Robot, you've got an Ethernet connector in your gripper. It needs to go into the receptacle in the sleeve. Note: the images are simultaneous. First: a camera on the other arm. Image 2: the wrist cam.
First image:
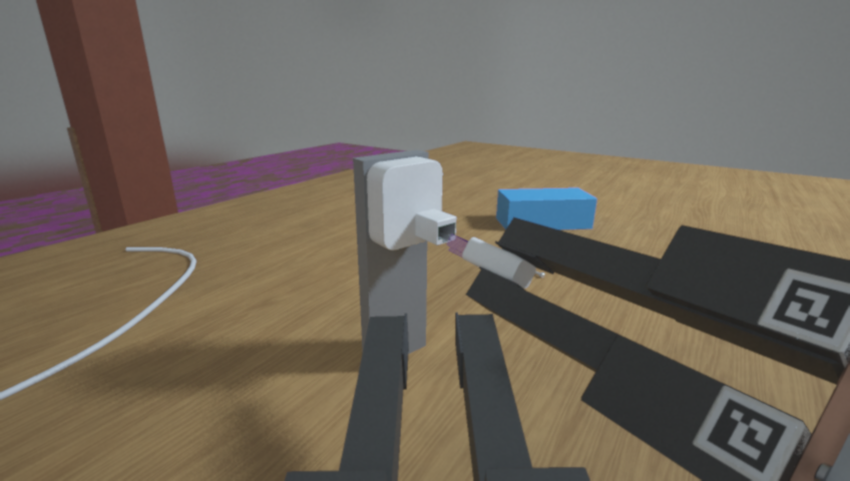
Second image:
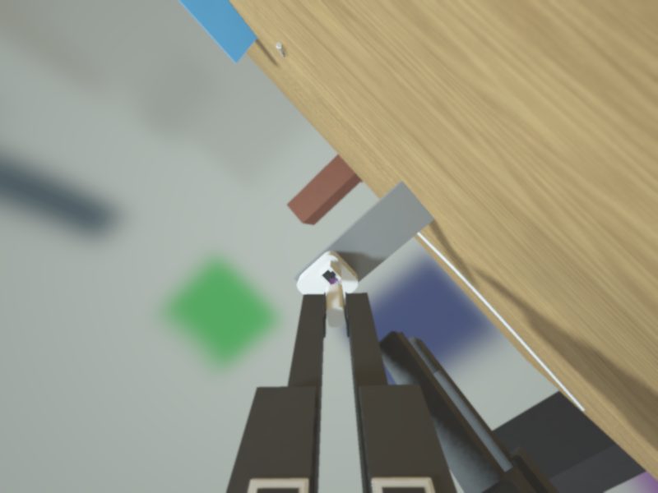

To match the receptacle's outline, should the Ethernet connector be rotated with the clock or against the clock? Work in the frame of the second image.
against
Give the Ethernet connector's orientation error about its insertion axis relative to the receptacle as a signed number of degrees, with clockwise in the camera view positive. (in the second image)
34°
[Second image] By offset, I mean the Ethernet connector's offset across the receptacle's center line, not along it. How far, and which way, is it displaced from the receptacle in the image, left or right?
4.7 mm right
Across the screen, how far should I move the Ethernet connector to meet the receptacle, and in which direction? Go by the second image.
4.7 mm to the left
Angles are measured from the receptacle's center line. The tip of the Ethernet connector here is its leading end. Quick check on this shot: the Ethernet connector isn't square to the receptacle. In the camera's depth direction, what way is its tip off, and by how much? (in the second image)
Toward the camera, 2°
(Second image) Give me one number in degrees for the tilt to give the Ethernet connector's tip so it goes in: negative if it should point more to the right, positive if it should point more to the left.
-2°
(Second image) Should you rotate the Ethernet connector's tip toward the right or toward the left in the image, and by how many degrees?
Toward the right, 2°
